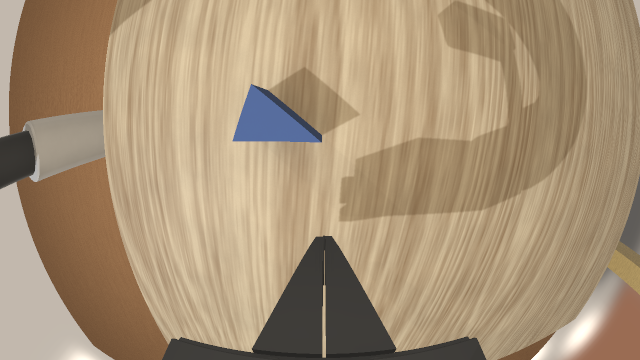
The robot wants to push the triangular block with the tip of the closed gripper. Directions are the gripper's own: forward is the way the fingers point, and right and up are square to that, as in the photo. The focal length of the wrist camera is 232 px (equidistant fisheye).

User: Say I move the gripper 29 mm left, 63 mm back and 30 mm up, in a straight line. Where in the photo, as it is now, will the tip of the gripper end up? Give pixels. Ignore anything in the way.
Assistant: (245, 278)

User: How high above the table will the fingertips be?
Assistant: 89 mm

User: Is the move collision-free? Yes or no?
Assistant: Yes

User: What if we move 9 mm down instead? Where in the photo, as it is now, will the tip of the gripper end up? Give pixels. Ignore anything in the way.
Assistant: (324, 251)
